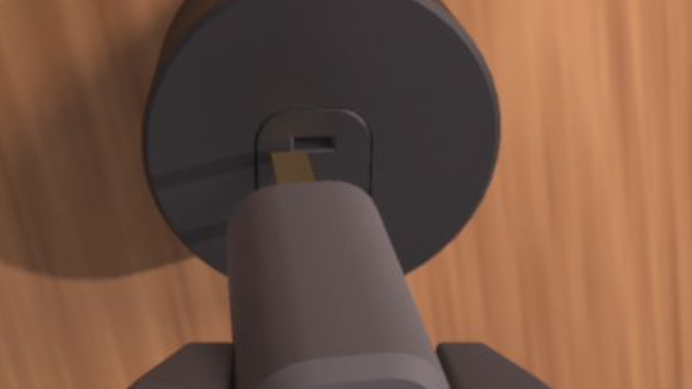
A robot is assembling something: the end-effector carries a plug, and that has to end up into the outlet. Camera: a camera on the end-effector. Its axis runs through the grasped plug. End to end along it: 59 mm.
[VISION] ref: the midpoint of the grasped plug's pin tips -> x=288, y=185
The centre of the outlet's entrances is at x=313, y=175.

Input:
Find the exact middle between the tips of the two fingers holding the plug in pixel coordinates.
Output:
x=334, y=382
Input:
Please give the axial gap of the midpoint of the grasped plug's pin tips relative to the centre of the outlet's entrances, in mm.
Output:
1.5 mm
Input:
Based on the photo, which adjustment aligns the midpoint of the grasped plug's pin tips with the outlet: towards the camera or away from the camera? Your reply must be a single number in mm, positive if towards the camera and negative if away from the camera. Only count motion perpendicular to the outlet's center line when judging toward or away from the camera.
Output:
+0.5
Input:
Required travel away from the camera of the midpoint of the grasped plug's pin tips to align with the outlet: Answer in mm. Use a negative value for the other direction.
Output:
-0.5
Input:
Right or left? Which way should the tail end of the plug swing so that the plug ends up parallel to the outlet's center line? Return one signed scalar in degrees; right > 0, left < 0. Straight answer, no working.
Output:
-4
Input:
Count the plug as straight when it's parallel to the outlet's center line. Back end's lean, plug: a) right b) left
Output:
a
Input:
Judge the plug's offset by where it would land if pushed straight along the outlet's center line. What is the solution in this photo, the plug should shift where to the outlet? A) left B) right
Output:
B
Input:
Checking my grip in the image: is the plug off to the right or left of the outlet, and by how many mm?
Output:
Left, 4.7 mm
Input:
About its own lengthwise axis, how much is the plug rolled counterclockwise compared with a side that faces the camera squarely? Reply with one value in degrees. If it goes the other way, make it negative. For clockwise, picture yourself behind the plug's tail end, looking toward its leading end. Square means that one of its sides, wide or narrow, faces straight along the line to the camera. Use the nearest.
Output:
-11
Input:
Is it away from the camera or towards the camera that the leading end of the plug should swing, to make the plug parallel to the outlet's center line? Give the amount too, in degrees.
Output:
away, 1°
